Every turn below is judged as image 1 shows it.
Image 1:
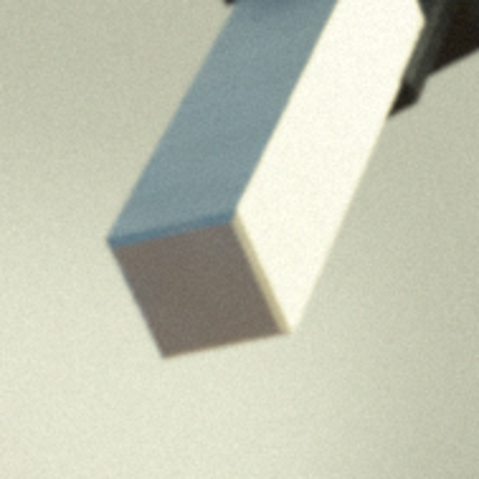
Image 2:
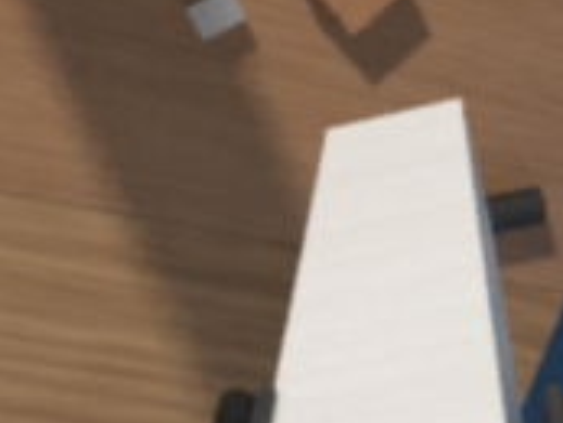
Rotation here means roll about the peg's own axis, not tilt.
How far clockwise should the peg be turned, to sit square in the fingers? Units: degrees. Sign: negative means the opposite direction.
-14

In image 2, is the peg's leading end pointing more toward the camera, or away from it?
away

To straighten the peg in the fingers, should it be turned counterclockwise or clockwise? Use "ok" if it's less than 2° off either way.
counterclockwise

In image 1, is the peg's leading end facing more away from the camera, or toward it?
toward
